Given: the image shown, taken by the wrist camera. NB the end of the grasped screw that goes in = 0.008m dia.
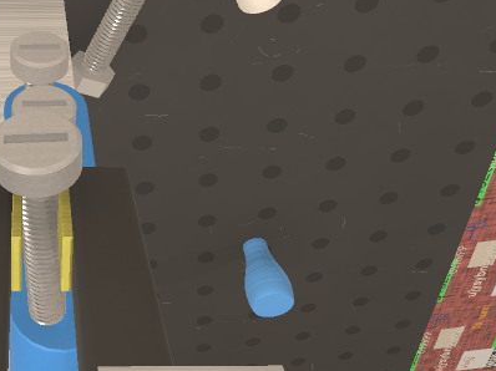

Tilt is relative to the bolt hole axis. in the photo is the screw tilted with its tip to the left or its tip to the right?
right
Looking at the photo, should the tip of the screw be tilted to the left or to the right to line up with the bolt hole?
To the left.
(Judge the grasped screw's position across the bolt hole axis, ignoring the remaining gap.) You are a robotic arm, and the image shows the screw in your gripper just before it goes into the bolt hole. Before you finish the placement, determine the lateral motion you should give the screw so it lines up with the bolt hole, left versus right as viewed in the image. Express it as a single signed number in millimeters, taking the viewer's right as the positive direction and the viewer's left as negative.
+1.2 mm
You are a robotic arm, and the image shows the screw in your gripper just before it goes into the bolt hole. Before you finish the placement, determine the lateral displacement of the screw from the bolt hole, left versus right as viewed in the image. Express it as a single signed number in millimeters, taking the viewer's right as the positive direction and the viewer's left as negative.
-1.2 mm
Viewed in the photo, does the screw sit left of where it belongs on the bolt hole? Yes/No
Yes
